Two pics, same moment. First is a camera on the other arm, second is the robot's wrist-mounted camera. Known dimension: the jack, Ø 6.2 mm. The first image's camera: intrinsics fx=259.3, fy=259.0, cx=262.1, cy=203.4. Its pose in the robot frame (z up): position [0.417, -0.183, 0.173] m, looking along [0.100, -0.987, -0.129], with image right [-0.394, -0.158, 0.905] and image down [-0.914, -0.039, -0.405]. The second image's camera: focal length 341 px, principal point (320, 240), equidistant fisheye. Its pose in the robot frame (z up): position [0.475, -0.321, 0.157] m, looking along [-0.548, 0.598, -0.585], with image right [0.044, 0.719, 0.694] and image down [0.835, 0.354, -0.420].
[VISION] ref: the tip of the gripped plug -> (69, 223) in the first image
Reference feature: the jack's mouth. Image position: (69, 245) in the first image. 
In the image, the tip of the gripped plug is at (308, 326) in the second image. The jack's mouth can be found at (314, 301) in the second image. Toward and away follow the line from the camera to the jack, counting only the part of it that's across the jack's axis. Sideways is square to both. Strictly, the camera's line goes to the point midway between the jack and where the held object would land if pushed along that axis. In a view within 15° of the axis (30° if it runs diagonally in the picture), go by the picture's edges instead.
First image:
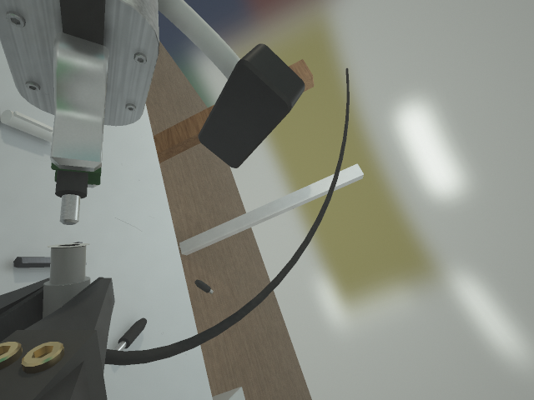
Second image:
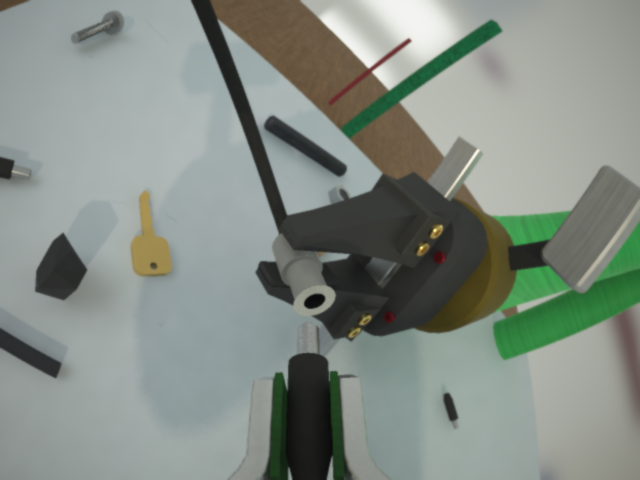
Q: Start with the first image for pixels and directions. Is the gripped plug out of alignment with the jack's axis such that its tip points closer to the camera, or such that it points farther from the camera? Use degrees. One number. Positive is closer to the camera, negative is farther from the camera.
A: 16.9
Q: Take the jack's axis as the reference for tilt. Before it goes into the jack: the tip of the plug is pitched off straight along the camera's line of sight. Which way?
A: Toward the lens
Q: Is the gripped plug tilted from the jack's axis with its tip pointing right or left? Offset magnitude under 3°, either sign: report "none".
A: none
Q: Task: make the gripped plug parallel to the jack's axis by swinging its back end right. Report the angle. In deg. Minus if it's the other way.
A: -2.2
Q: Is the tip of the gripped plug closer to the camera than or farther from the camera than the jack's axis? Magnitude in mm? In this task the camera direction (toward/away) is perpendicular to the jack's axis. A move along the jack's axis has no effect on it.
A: 4.2 mm farther
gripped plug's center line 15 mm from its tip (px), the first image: (72, 184)
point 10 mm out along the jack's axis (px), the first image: (70, 216)
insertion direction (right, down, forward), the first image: [0.00, 1.00, -0.04]
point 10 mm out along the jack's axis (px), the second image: (326, 329)
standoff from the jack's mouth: 7.4 mm
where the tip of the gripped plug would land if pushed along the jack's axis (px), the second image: (300, 306)
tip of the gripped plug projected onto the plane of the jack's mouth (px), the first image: (68, 244)
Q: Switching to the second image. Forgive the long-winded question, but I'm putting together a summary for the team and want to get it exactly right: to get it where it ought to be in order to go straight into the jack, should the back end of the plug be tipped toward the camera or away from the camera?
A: Away
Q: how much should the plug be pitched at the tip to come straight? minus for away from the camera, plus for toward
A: +4.5°
